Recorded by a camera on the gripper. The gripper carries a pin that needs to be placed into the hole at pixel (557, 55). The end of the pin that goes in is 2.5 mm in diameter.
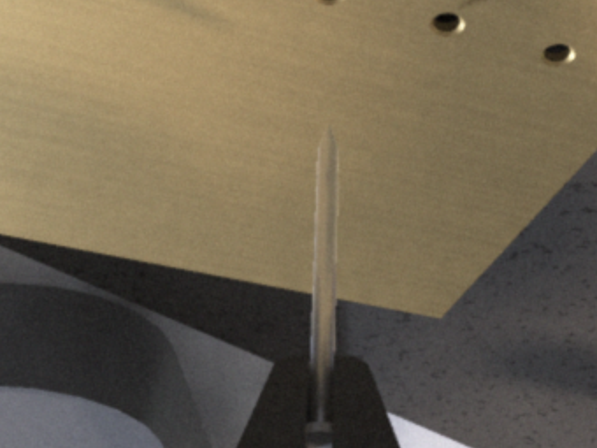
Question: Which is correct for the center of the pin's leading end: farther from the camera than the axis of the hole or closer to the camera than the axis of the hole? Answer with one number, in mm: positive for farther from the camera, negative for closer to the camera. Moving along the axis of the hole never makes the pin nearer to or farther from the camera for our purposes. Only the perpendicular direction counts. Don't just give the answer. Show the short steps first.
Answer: Tip at (328, 125), hole at (557, 55)
Gap along the axis ≈ 8.9 mm
Pushed straight in, it lands at (331, 70)
Its miss has a component of 4.6 px farther from the camera
Scale that way ≈ 5.23 px/mm
Offset = 4.6 / 5.23 = 0.9 mm
=> 0.9
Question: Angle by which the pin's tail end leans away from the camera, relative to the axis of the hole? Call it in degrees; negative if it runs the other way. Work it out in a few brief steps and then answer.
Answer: Tip at (328, 125)
30 mm back along its center line: (323, 341)
If it were straight, that would be at (320, 347)
The difference has a component of 5.7 px closer to the camera
At about 4.39 px/mm, that's 5.7 / 4.39 = 1.3 mm
Its tail end leans asin(1.3 / 30) = 2° that way, so its tip points farther from the camera
=> -2
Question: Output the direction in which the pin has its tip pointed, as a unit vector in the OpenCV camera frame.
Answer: [0.00, -0.78, 0.62]
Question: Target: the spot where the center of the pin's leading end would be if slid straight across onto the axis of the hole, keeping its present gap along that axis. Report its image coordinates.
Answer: (564, 111)
